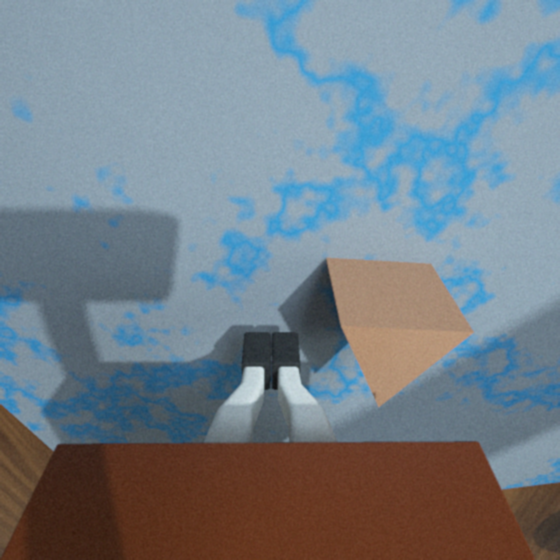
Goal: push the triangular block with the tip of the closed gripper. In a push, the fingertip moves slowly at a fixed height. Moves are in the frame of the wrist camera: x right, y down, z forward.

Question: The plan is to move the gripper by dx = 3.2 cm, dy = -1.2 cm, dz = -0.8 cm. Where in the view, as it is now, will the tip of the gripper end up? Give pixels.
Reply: (363, 314)

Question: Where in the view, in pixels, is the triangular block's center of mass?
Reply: (383, 318)

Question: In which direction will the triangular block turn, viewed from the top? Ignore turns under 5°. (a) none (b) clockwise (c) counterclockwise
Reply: a
